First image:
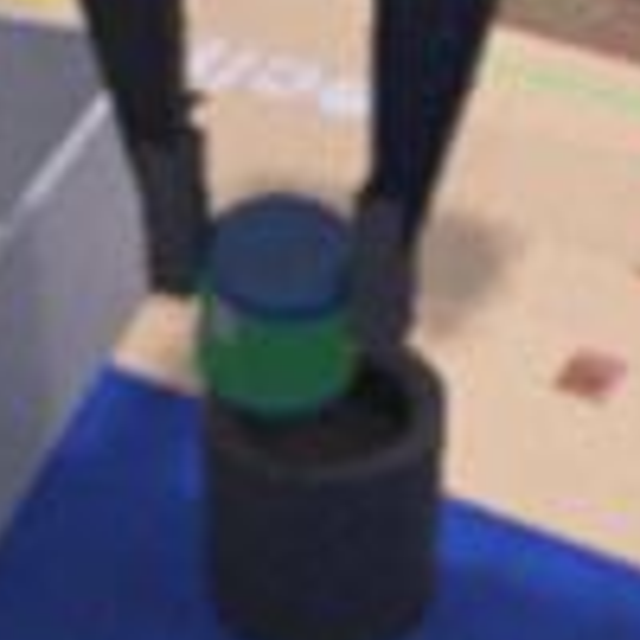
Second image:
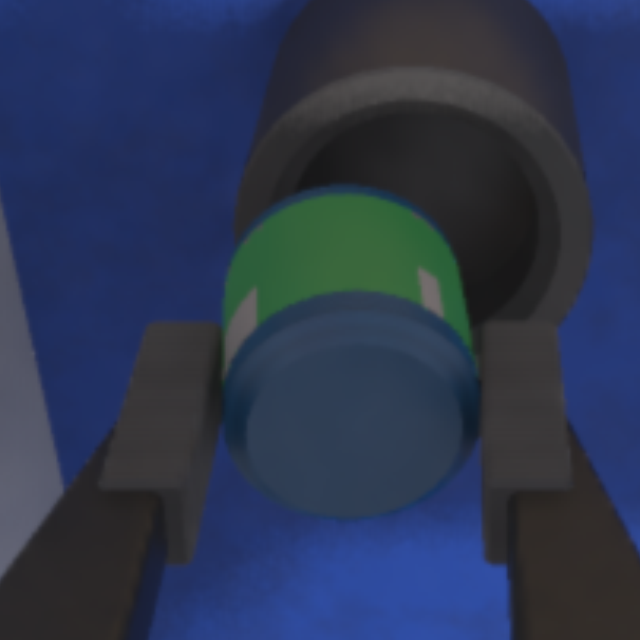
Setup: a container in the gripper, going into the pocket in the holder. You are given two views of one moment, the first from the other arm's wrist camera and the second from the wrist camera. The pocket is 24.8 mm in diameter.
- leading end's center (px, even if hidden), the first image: (274, 370)
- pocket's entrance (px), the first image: (325, 394)
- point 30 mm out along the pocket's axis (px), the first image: (329, 218)
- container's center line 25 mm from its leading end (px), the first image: (285, 238)
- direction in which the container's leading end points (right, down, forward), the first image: [-0.07, 0.74, 0.67]
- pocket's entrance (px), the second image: (413, 238)
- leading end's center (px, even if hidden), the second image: (341, 275)
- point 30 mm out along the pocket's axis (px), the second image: (405, 392)
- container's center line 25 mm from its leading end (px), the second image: (354, 433)
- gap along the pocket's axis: 3.9 mm
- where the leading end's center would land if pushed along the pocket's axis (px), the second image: (343, 258)
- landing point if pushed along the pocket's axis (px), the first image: (274, 391)
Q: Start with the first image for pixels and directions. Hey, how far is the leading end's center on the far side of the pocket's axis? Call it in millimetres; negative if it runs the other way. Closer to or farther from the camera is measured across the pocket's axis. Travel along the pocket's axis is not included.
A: 0.5
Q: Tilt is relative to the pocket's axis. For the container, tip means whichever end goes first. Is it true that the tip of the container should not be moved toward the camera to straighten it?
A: No
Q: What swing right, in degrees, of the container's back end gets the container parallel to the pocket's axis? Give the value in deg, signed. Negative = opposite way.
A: -3
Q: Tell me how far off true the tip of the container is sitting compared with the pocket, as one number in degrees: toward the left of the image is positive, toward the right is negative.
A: 3°
